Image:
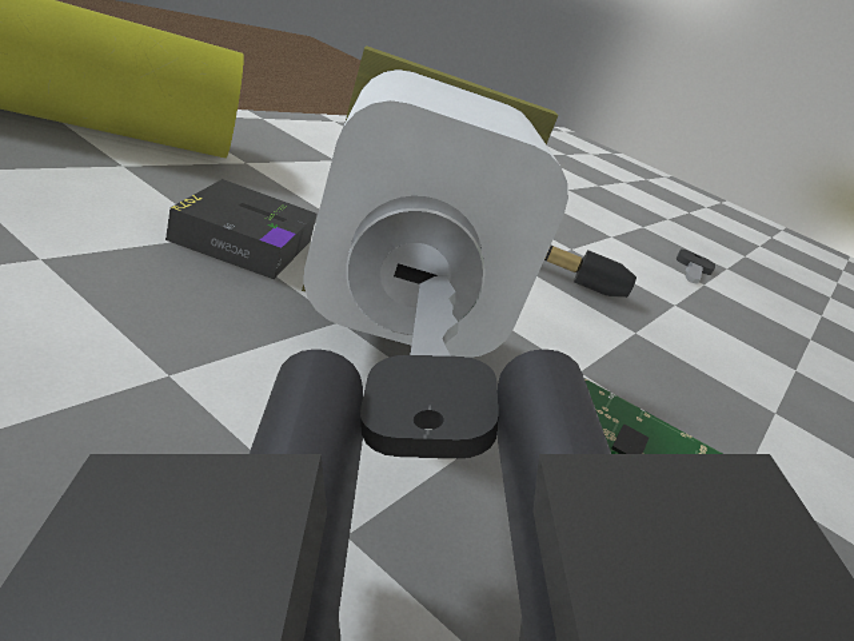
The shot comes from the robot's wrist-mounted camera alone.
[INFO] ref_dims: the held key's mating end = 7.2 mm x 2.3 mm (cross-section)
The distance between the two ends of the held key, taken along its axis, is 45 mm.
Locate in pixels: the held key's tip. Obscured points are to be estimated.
(440,282)
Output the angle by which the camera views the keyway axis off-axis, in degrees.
24
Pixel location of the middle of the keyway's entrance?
(415,275)
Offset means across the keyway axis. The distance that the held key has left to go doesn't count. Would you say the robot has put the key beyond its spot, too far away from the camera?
Yes
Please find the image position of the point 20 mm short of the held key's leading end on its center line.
(435,341)
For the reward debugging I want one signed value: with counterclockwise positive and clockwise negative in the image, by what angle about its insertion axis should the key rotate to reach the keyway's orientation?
-18°
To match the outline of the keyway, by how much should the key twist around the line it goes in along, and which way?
Clockwise, 18°.
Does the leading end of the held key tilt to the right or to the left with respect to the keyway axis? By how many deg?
3° right
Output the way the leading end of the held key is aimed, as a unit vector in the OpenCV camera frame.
[0.05, -0.53, 0.85]
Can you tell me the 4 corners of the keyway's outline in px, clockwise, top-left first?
(397,263), (437,274), (432,288), (393,276)
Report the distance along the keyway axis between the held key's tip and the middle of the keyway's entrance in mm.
1 mm
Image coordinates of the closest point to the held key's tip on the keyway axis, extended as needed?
(415,278)
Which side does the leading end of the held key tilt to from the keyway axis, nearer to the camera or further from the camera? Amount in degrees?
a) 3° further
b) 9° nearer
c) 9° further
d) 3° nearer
d
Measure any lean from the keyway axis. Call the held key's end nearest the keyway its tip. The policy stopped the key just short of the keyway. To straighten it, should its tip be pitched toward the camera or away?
Its tip should be pitched away from the camera.
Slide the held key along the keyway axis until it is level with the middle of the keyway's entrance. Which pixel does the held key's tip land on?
(440,279)
